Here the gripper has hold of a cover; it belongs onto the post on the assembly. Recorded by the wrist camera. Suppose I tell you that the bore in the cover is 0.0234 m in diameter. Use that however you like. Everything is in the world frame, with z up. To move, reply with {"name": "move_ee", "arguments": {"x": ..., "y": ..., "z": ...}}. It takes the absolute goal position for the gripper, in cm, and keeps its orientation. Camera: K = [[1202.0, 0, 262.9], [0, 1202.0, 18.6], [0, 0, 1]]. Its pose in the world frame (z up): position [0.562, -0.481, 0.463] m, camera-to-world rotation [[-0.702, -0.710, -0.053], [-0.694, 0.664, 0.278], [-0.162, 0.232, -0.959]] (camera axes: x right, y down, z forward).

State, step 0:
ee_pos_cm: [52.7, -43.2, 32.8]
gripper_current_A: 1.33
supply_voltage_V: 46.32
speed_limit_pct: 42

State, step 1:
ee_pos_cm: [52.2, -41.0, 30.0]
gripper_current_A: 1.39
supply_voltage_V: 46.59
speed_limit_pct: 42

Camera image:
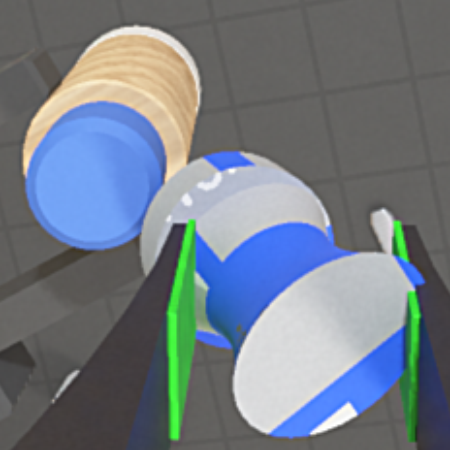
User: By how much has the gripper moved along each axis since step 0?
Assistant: [-0.5, 2.2, -2.8]
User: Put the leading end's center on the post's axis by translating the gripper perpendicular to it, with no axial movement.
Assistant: {"name": "move_ee", "arguments": {"x": 54.3, "y": -39.9, "z": 30.3}}
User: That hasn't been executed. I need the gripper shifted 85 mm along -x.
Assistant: {"name": "move_ee", "arguments": {"x": 43.7, "y": -41.0, "z": 30.0}}
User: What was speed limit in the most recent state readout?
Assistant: 42%
